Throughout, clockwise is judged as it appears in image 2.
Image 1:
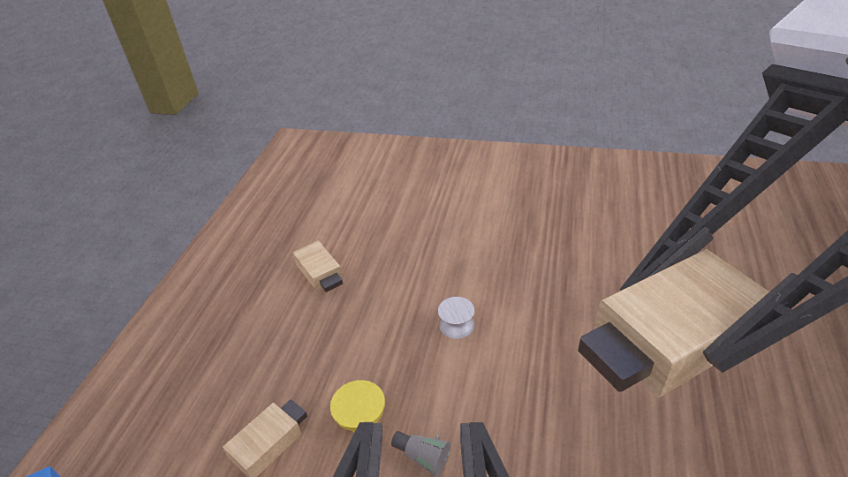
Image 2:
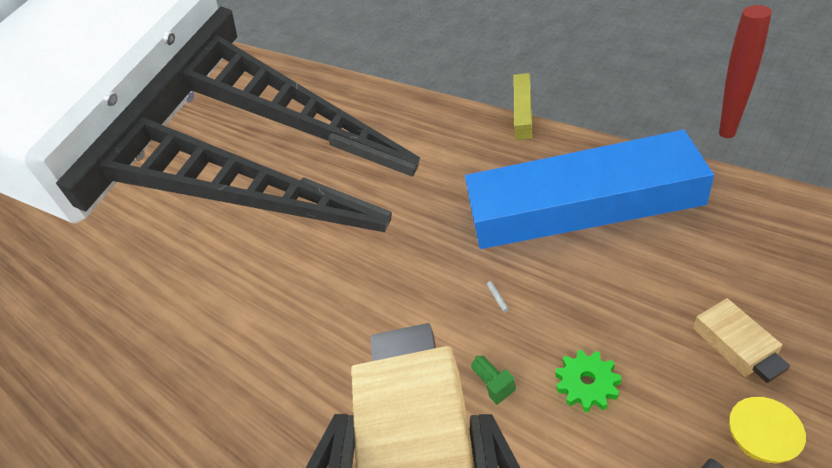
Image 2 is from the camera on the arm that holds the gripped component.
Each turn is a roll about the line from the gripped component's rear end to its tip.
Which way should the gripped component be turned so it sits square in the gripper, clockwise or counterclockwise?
clockwise
